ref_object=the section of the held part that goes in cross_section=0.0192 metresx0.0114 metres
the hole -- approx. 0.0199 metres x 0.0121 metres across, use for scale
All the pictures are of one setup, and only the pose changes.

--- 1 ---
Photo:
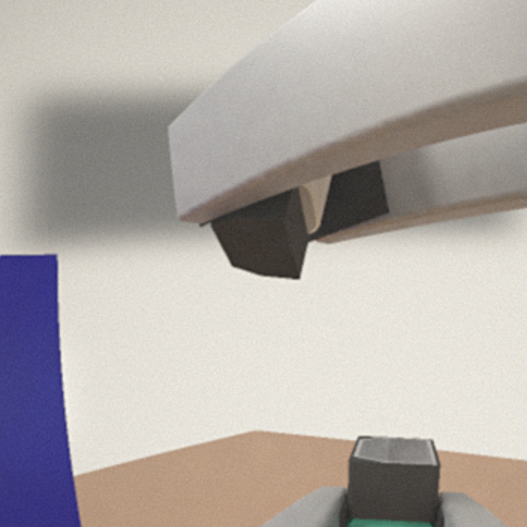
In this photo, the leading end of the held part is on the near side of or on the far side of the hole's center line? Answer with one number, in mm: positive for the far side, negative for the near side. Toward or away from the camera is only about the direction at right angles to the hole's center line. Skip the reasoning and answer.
-9

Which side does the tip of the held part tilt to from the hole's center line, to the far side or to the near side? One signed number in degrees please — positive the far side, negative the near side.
-19.6
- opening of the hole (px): (395, 449)
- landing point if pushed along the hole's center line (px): (253, 458)

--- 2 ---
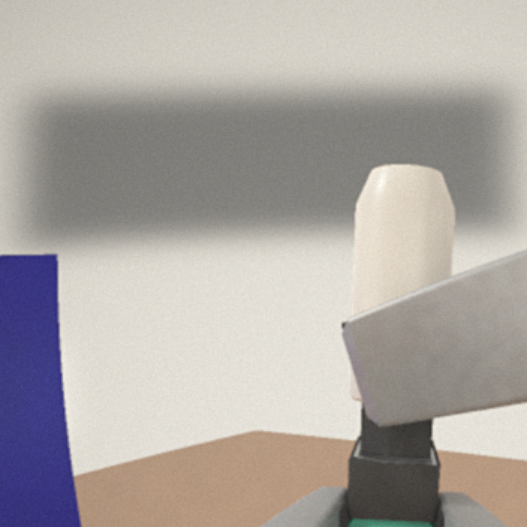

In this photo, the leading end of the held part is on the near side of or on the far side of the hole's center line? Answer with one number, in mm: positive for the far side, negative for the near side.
0

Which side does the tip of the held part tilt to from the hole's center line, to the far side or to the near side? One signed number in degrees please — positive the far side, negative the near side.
0.0
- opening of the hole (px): (395, 449)
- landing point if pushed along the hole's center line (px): (395, 449)

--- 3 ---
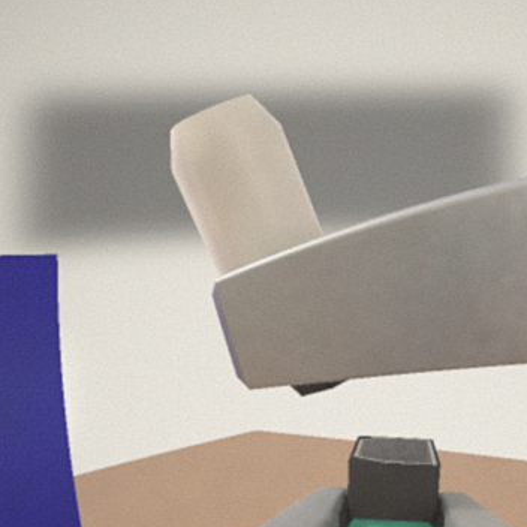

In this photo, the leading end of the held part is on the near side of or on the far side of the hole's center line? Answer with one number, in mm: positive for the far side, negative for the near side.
+1

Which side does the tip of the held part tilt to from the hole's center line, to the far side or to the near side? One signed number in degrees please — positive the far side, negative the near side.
+23.0
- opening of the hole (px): (395, 449)
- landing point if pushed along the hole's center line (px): (316, 445)

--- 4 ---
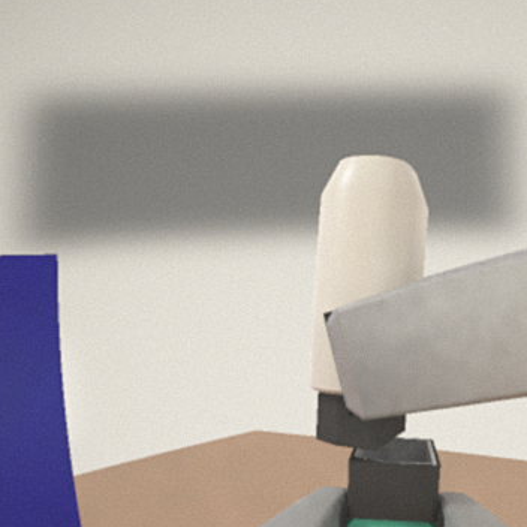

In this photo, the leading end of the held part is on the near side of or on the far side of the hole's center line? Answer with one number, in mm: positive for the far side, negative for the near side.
0

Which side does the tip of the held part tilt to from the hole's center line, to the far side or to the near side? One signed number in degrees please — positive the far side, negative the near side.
0.0
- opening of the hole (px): (395, 449)
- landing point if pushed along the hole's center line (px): (360, 448)
